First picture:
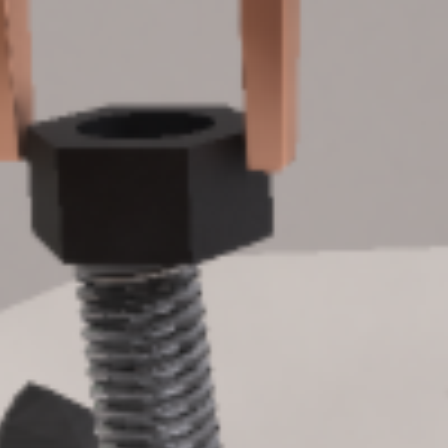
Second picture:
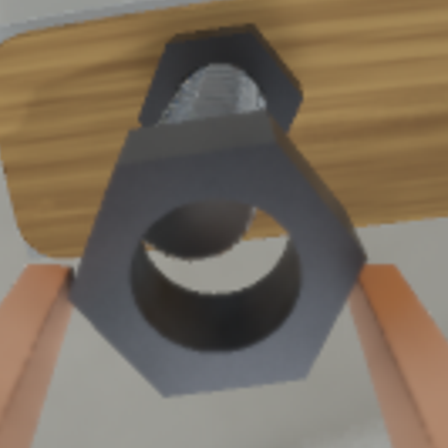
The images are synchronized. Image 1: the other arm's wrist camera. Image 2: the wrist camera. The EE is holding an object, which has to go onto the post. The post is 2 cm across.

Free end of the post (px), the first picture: (134, 256)
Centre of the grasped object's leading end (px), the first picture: (150, 235)
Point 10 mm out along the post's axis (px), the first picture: (126, 193)
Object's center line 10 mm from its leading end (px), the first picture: (147, 170)
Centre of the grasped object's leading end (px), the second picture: (215, 227)
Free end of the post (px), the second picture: (189, 202)
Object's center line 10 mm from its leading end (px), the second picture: (215, 256)
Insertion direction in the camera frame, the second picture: [0.08, -0.32, 0.94]
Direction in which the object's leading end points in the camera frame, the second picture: [0.00, -0.32, 0.95]
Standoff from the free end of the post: 4 mm
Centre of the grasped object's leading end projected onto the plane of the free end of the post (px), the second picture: (217, 217)
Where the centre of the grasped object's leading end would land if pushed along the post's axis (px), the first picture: (154, 260)
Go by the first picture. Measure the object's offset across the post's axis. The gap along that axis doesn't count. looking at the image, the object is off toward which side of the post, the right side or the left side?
the right side
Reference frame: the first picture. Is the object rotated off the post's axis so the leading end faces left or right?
Left
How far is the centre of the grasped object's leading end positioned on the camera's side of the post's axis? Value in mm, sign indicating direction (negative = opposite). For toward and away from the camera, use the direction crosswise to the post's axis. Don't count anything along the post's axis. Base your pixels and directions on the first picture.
4
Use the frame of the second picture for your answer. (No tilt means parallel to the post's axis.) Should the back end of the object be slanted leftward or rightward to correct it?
It should be slanted leftward.
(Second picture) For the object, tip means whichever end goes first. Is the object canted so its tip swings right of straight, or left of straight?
Left
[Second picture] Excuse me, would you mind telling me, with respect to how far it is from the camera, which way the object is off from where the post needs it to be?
Too far from the camera
